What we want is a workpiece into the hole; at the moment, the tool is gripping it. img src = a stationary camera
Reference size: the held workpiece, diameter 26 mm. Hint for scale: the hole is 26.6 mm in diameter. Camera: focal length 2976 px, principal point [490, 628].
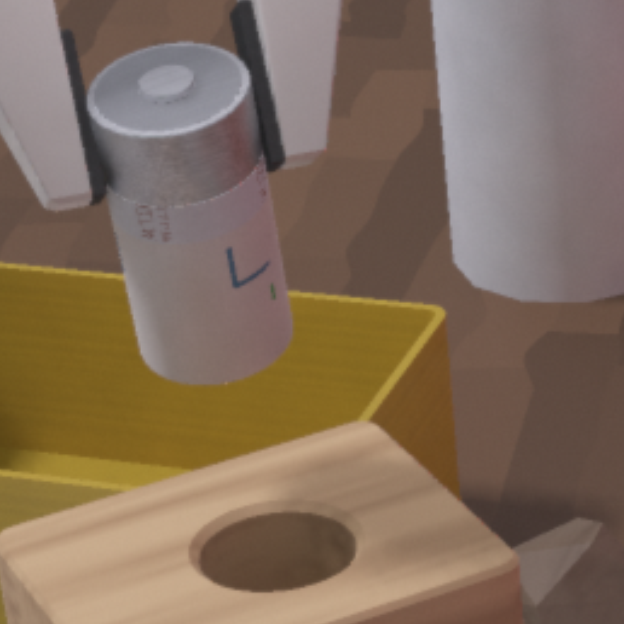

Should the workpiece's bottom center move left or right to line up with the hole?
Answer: Right

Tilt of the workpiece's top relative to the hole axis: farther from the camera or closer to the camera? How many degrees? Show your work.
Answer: If it were straight, the workpiece would be seen about 63° from end-on
It's seen about 52° from end-on
Its top leans 63 - 52 = 11° closer to the camera, so its bottom points farther from the camera
So: Closer, 11 degrees

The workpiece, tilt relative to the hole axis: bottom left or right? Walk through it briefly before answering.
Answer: Bottom at [216, 337]
50 mm back along its center line: [167, 87]
If it were straight, that would be at [181, 57]
The difference has a component of 16.8 px left
At about 6.36 px/mm, that's 16.8 / 6.36 = 2.6 mm
Its top leans asin(2.6 / 50) = 3° that way, so its bottom points right
So: Right

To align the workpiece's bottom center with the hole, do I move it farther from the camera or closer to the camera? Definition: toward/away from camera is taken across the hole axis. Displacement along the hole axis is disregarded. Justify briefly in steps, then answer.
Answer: Bottom at [216, 337], hole at [277, 544]
Gap along the axis ≈ 27.6 mm
Pushed straight in, it lands at [234, 479]
Its miss has a component of 70.0 px farther from the camera
Scale that way ≈ 2.96 px/mm
Offset = 70.0 / 2.96 = 23.6 mm
So: Closer
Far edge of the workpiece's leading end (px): [210, 291]
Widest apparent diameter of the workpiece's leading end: 154 px
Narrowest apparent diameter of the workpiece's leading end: 94 px
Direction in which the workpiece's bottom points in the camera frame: [0.09, 0.71, 0.69]
